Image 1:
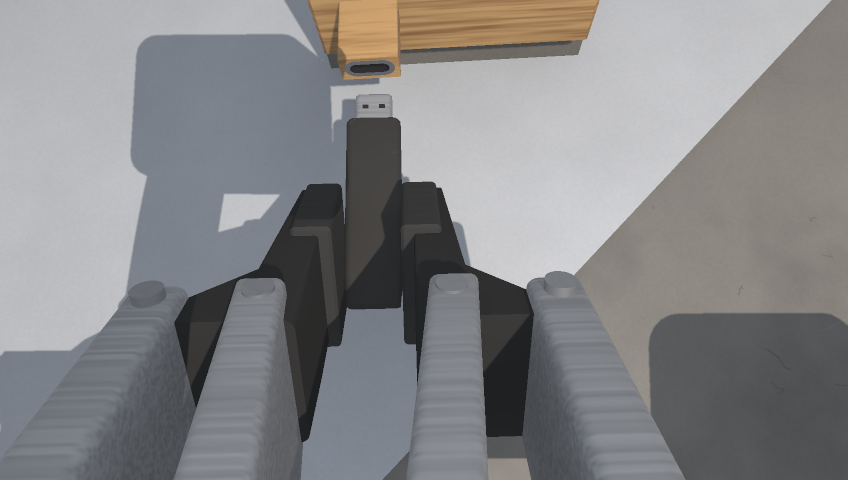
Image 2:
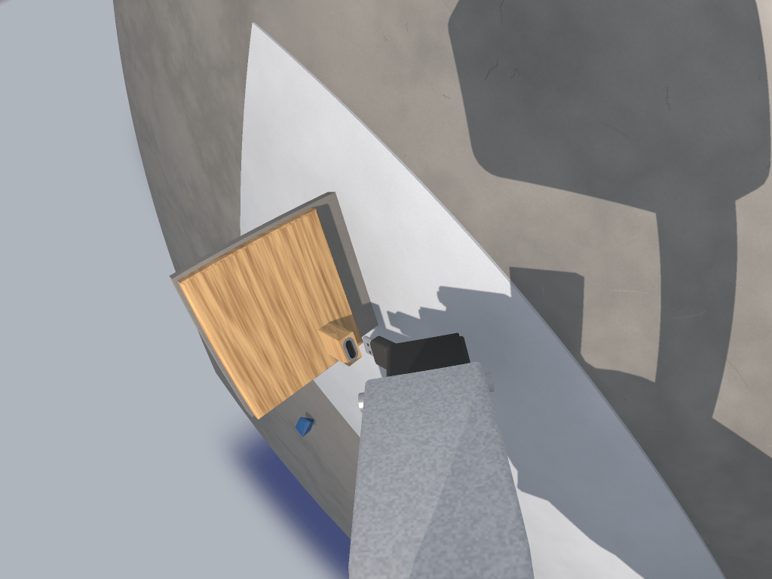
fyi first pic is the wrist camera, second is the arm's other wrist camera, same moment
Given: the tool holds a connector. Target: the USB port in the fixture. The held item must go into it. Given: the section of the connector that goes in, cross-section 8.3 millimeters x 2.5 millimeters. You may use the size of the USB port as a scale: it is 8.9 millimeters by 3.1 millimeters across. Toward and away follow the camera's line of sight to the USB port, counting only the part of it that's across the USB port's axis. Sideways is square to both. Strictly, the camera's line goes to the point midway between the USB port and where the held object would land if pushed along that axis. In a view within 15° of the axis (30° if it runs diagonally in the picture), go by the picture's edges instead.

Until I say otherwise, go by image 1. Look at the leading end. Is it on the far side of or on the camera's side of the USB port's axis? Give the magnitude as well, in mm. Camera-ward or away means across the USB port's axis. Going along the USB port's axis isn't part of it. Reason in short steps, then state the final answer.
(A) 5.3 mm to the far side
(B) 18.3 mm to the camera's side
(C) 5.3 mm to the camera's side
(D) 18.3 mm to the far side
Image 1: leading end at (374, 96), USB port at (369, 68)
Image 2: leading end at (366, 344), USB port at (350, 349)
Let g be the gap along the axis, d the offset away from image 1's camera, and s the offset to the right in image 1
s ≈ 1.0 mm
In image 1 it looks 6.2 mm out along the axis: 0.81 g + 0.58 d = 6.2
In image 2 it looks -4.7 mm across the axis (down is positive): -0.77 d - 0.64 s = -4.7
Solving: g = 3.9 mm, d = 5.3 mm
=> A
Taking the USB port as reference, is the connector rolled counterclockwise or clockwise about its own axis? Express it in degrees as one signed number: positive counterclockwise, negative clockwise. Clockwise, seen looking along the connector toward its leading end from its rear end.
-4
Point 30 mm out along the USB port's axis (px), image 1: (369, 192)
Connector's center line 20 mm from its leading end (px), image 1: (374, 176)
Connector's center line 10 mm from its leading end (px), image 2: (382, 352)
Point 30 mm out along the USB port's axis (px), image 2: (401, 376)
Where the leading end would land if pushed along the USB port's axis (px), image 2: (360, 341)
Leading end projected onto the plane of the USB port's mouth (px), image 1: (374, 82)
